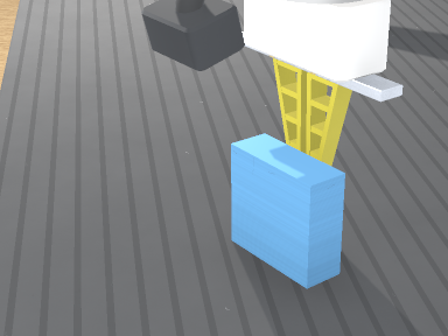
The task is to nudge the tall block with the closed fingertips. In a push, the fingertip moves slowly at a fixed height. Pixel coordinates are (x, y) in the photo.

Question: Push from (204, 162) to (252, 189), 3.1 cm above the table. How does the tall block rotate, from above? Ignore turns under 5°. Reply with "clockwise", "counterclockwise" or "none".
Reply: none
